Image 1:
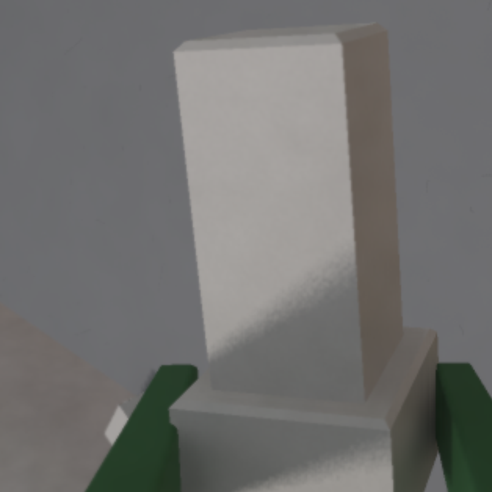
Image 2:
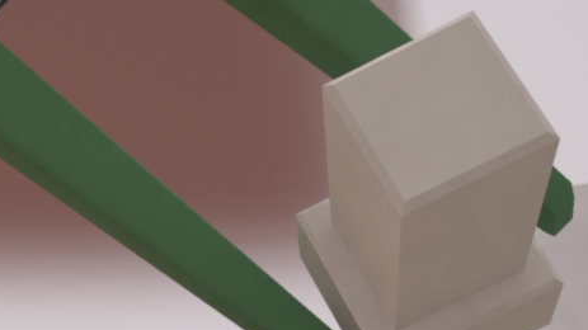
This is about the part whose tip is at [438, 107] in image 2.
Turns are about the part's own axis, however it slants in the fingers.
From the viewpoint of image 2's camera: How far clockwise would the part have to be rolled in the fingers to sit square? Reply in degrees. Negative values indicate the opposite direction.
-19
